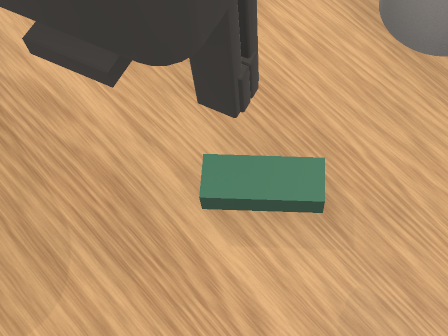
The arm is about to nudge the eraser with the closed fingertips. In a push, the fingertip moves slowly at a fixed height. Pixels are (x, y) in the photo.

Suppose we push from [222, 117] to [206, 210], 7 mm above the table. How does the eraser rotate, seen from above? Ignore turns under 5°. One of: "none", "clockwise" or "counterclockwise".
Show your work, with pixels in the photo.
In the photo, it goes mostly down.
The center of mass is at [263, 183].
The push's line passes left of the center of mass.
Pushing down, left of the center of mass, turns it counterclockwise.
Answer: counterclockwise
